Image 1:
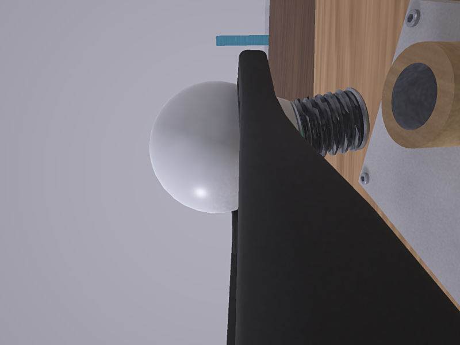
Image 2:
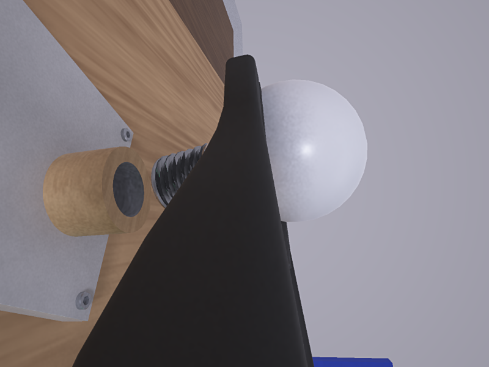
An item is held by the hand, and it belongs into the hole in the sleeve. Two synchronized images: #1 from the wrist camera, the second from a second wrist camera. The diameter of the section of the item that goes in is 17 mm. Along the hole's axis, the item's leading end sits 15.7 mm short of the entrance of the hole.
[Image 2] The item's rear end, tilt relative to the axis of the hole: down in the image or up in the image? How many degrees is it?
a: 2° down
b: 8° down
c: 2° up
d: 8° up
d

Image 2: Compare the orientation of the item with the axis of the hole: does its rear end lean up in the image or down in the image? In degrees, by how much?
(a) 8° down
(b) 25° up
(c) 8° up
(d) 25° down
c

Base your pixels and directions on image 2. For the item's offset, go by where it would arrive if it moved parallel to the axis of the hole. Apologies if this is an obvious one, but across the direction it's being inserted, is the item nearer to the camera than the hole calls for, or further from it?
nearer

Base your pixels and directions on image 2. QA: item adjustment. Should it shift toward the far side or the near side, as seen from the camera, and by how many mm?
Far side, 5.1 mm

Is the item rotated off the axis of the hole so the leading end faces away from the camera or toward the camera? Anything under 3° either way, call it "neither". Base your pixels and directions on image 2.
Away
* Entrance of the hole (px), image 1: [411, 97]
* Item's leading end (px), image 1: [356, 118]
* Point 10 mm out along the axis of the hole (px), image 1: [376, 98]
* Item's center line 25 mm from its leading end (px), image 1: [262, 138]
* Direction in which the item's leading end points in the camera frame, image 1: [0.98, -0.20, -0.04]
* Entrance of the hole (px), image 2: [129, 189]
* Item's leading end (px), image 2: [168, 184]
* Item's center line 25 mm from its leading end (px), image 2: [246, 164]
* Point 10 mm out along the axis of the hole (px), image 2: [158, 186]
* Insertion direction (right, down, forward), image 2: [-0.97, 0.09, 0.21]
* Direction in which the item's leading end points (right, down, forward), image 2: [-0.91, 0.22, 0.35]
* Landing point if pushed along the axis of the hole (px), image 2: [120, 189]
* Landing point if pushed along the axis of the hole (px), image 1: [412, 116]
